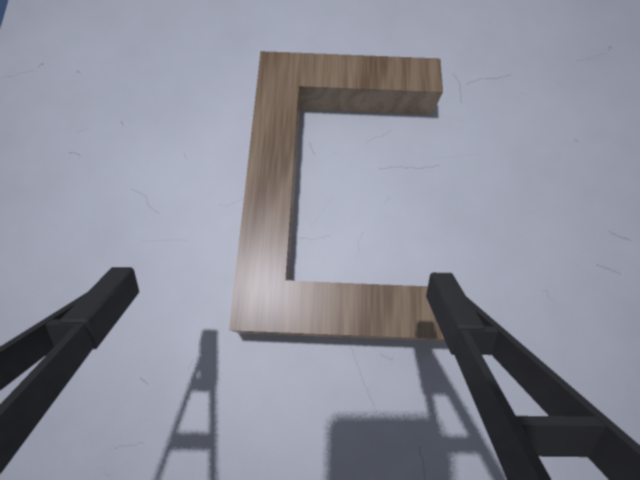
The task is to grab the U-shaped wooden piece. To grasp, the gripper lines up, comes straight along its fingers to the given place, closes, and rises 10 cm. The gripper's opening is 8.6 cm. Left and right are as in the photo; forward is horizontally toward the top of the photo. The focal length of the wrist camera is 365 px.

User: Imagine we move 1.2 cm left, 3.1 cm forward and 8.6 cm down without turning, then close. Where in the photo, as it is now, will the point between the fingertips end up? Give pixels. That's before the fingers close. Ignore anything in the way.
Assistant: (276, 257)

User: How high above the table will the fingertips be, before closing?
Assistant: -2.2 cm

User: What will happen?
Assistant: A finger hits the U-shaped wooden piece on the way in.

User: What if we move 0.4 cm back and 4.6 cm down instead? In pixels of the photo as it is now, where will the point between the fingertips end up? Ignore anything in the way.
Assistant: (292, 313)

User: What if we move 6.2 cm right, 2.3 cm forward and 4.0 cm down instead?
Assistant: (439, 248)
